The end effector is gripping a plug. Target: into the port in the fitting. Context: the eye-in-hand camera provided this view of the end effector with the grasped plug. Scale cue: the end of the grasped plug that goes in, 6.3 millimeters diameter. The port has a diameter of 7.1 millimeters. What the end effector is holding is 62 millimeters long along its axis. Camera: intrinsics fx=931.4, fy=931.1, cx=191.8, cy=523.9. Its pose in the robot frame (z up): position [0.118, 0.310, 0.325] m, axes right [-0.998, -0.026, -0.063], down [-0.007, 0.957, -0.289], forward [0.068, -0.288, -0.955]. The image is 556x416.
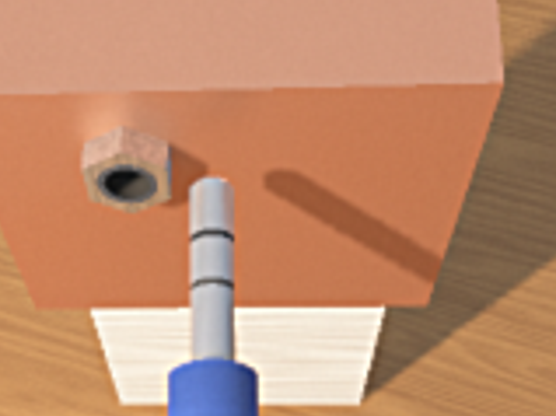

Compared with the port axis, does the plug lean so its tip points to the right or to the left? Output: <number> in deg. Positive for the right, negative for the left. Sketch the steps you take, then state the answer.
Tip at [212, 185]
30 mm back along its center line: [212, 376]
If it were straight, that would be at [207, 371]
The difference has a component of 6.0 px to the right
At about 7.23 px/mm, that's 6.0 / 7.23 = 0.8 mm
Its tail end leans asin(0.8 / 30) = 2° that way, so its tip points to the left
Final answer: -2
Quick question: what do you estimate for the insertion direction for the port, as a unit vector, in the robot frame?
[0.00, -1.00, 0.00]
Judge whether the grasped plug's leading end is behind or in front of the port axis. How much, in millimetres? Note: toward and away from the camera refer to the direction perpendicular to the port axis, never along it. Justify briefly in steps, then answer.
Tip at [212, 185], port at [127, 184]
Gap along the axis ≈ 2.9 mm
Pushed straight in, it lands at [212, 168]
Its miss has a component of 20.8 px toward the viewer
Scale that way ≈ 4.31 px/mm
Offset = 20.8 / 4.31 = 4.8 mm
Final answer: In front, 4.8 mm
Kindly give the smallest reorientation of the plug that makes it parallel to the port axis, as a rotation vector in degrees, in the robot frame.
[3, 0, -1]
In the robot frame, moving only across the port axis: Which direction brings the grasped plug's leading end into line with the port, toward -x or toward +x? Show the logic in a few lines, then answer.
Move to the right ≈ -12.6 mm, along [-0.99, 0.00, -0.11]
Move away from the viewer ≈ 4.8 mm, along [0.11, 0.00, -0.99]
x: -12.6 × -0.99 + 4.8 × 0.11 = 13.0 mm
Final answer: +x
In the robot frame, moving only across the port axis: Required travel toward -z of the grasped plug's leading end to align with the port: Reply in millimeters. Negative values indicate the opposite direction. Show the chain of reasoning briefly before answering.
Move to the right ≈ -12.6 mm, along [-0.99, 0.00, -0.11]
Move away from the viewer ≈ 4.8 mm, along [0.11, 0.00, -0.99]
z: -12.6 × -0.11 + 4.8 × -0.99 = -3.4 mm
Final answer: 3.4
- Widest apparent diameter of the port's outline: 47 px
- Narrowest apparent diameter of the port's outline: 29 px
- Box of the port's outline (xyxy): [103, 169, 150, 198]
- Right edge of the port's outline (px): [150, 185]
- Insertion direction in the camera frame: [0.03, -0.96, 0.29]
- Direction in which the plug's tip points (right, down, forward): [0.00, -0.97, 0.23]
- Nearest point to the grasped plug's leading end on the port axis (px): [126, 200]
